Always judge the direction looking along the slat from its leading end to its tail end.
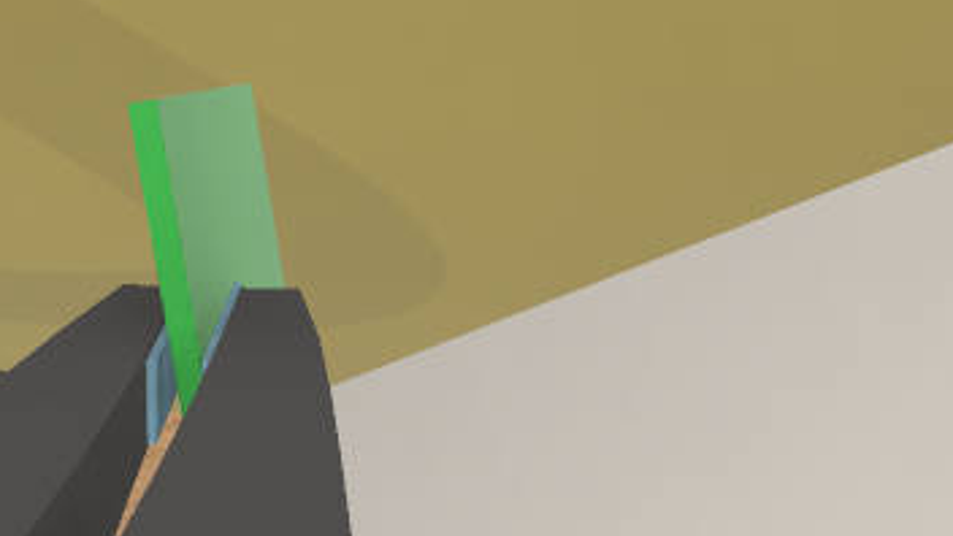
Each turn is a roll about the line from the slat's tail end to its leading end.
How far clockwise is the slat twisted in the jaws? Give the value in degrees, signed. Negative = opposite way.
10.3

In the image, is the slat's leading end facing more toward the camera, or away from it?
Away
